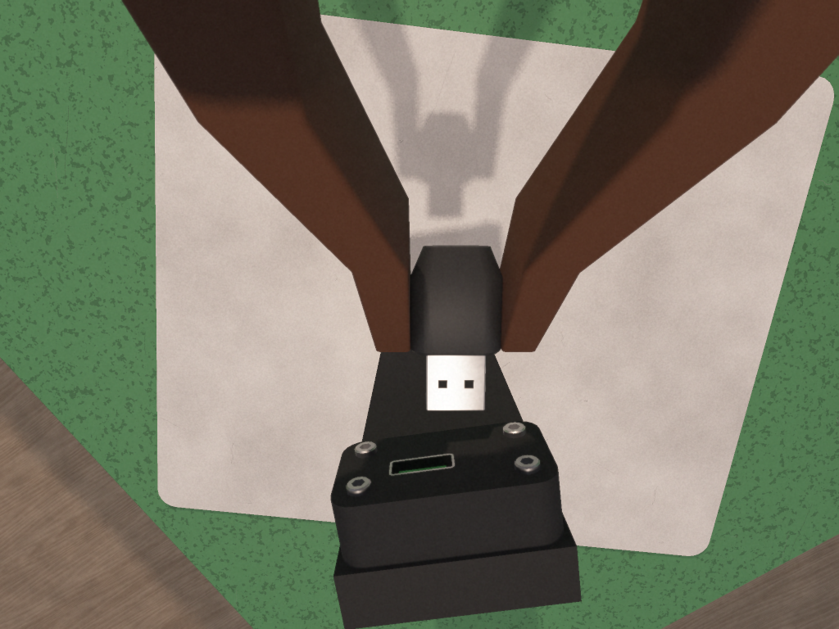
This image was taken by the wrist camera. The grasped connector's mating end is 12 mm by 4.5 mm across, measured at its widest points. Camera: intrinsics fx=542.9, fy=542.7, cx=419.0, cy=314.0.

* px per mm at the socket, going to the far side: 2.5
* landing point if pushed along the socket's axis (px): (460, 445)

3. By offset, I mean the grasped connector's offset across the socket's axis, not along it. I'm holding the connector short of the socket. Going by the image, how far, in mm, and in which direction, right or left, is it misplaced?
8 mm, right
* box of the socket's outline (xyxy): [391, 454, 452, 474]

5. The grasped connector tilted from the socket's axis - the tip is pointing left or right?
left

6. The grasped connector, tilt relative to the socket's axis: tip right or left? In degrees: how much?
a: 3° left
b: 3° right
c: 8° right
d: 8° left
d

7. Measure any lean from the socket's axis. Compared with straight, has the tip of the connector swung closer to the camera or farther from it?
closer

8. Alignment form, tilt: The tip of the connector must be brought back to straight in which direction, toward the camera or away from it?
The tip must be brought back 4° away from the camera.

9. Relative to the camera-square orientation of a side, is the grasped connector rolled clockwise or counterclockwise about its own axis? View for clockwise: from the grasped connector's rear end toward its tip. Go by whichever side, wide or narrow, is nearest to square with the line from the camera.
counterclockwise
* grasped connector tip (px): (454, 407)
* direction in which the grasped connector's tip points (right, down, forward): [0.00, 0.98, 0.18]
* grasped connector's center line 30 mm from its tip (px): (456, 262)

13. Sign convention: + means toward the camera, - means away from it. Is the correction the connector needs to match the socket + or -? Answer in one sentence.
The correction is +.

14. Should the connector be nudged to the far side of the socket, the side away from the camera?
No
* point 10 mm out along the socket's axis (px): (414, 419)
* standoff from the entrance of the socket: 9 mm
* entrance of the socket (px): (421, 464)
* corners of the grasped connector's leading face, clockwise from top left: (425, 403), (482, 403), (485, 411), (426, 411)
